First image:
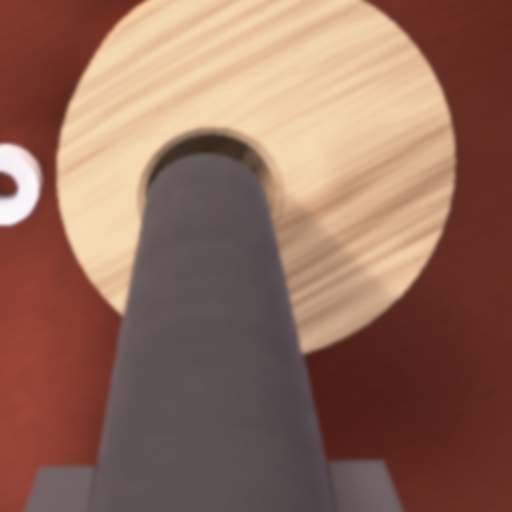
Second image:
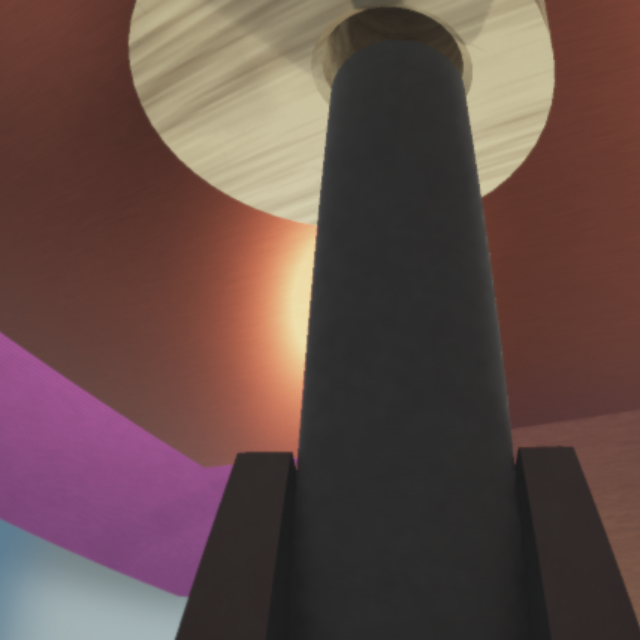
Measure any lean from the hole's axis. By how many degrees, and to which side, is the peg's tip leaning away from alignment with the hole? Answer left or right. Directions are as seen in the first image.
6.4 degrees, right
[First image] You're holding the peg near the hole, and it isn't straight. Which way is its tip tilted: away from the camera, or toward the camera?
toward
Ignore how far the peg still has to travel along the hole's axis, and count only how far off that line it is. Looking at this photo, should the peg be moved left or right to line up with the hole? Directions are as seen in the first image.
It should be moved right.
